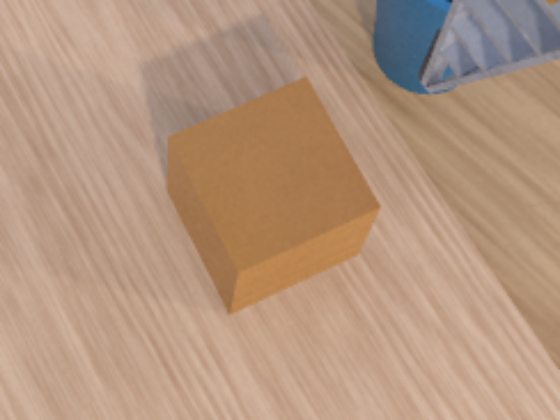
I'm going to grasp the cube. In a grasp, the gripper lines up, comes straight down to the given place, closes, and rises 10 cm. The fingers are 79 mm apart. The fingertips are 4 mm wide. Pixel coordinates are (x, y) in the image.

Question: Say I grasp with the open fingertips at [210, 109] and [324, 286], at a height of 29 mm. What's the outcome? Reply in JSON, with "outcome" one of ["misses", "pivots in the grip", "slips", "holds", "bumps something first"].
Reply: {"outcome": "holds"}
